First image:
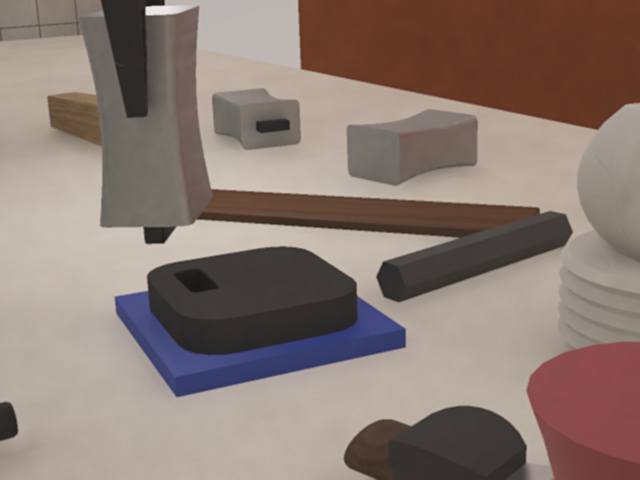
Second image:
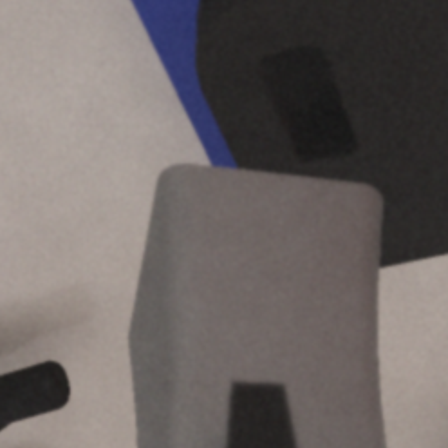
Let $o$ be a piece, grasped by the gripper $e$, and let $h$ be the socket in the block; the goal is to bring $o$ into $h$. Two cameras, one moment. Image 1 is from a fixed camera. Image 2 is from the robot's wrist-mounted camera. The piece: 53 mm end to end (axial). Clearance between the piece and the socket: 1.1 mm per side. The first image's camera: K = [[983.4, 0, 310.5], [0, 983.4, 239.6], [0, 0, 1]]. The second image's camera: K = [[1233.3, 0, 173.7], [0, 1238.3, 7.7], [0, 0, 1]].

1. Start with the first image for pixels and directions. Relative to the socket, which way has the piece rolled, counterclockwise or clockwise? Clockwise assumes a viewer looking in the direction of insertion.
clockwise

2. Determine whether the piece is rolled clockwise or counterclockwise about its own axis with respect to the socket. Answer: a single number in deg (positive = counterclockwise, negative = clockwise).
-28.0

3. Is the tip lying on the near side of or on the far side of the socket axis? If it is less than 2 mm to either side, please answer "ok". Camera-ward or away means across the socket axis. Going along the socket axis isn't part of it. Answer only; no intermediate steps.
near side

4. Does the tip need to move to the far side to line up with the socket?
yes

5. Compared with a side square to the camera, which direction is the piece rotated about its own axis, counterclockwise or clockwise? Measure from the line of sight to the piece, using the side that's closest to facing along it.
clockwise

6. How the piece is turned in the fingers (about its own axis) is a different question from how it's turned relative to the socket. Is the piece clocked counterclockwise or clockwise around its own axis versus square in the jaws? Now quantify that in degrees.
6.8 deg clockwise
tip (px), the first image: (161, 235)
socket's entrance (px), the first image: (195, 280)
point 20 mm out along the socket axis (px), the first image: (189, 202)
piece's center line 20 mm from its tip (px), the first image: (154, 154)
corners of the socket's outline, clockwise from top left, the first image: (172, 272), (198, 268), (219, 287), (192, 292)
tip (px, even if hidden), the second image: (246, 226)
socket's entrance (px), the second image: (309, 108)
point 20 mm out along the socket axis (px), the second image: (321, 247)
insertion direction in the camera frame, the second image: [0.03, -0.63, 0.78]
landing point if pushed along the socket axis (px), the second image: (244, 136)
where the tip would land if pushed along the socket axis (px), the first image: (165, 287)
